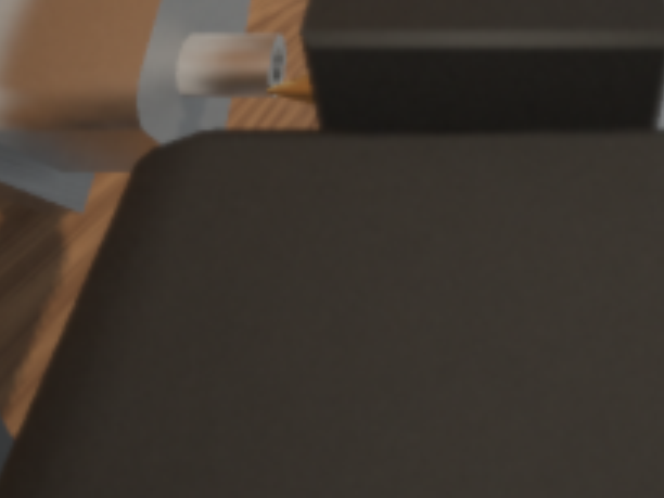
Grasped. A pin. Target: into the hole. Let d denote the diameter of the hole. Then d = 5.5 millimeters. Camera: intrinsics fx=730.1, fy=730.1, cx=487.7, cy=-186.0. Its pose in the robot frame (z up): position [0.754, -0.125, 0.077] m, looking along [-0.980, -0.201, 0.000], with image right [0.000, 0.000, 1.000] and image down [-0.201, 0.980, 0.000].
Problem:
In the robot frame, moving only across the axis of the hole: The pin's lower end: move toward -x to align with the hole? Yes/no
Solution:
Yes
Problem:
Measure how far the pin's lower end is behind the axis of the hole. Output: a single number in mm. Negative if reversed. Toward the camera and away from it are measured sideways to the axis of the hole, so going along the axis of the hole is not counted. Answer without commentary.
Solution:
-5.3
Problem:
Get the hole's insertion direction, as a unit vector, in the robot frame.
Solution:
[0.00, 0.00, -1.00]
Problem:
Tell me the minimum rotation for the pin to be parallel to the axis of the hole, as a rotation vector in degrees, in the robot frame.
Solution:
[-3, -3, 0]
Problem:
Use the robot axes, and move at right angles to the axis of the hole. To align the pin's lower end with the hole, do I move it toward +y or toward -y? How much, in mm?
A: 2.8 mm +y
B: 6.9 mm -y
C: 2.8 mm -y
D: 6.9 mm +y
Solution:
C
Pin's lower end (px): (266, 90)
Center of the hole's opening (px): (277, 65)
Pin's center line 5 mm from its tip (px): (300, 89)
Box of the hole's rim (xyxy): [272, 47, 282, 84]
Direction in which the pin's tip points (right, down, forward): [-1.00, 0.06, 0.04]
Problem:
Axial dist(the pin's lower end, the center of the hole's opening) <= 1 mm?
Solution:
Yes
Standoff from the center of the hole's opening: 0.2 mm
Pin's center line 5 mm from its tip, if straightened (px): (300, 90)
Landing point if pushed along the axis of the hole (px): (265, 90)
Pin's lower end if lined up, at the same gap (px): (278, 65)
